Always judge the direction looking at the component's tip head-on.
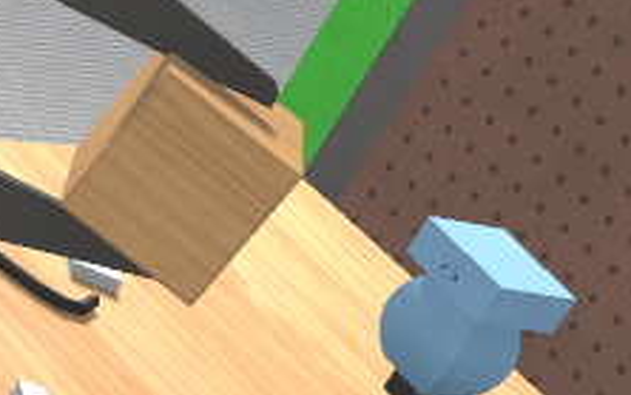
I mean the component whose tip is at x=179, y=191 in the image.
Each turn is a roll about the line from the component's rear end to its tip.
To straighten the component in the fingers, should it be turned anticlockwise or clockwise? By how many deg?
Anticlockwise, 9.7°
